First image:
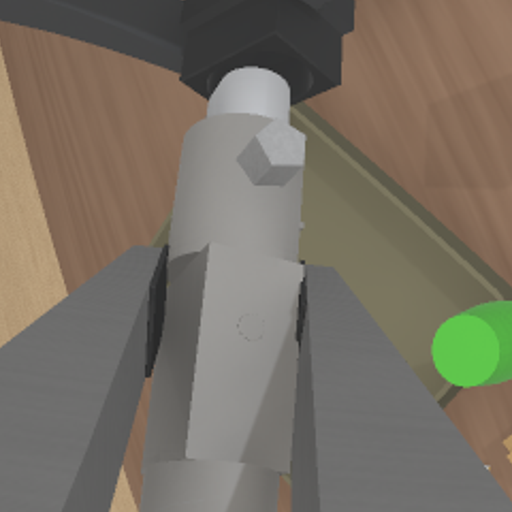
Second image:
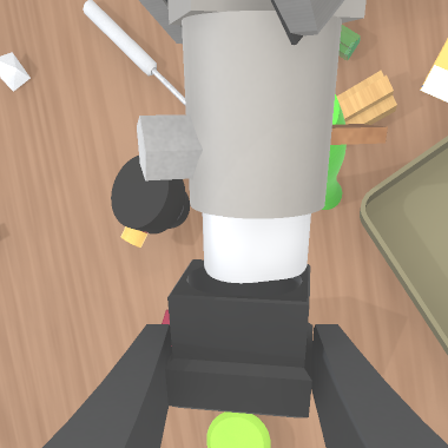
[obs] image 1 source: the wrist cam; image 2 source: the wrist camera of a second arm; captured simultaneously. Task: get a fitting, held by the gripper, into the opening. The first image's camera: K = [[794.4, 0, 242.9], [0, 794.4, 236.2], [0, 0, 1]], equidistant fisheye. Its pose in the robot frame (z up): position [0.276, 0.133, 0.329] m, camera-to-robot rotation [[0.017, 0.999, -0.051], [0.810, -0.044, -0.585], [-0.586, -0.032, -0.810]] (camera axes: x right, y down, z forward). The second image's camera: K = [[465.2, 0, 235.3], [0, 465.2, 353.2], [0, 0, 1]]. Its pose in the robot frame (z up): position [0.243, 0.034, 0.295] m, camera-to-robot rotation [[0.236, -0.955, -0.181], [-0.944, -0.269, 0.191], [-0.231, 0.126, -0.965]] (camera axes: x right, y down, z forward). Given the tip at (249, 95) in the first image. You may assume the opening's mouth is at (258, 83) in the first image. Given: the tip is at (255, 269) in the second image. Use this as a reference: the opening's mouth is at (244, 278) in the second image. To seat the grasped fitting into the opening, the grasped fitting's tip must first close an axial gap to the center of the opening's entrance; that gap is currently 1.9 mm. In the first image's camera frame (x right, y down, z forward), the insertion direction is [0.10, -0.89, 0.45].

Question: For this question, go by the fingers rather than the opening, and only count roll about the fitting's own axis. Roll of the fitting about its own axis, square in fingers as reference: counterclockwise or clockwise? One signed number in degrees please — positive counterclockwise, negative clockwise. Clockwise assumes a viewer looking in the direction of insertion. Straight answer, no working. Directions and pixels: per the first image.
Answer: -20

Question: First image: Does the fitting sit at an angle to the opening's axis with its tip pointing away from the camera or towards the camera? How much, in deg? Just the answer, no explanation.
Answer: towards, 1°

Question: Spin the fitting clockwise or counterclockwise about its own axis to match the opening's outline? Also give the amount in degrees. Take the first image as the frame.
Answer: clockwise, 25°

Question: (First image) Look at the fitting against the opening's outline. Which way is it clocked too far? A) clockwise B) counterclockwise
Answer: B

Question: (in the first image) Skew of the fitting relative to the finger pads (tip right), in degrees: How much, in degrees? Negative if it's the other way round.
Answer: -1

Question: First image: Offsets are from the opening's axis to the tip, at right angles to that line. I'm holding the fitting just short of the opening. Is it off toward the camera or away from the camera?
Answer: It's off away from the camera.

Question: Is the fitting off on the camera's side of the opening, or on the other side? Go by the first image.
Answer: the other side

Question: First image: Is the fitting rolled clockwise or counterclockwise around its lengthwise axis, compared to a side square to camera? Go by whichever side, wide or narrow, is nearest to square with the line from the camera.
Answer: clockwise

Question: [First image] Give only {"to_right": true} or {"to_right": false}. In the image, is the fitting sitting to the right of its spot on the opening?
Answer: {"to_right": false}

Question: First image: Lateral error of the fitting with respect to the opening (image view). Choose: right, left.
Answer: Left
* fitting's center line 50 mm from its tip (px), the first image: (221, 359)
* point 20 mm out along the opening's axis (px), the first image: (247, 176)
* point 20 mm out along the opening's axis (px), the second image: (244, 160)
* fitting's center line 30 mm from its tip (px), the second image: (260, 74)
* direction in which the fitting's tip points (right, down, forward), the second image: [0.00, 0.87, 0.50]
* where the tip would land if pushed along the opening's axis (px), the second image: (255, 278)
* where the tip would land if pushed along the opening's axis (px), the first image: (250, 87)

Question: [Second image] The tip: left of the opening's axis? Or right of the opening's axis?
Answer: right

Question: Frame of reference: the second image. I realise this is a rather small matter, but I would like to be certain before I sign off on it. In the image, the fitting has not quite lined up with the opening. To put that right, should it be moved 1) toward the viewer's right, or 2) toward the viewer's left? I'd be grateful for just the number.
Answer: 2
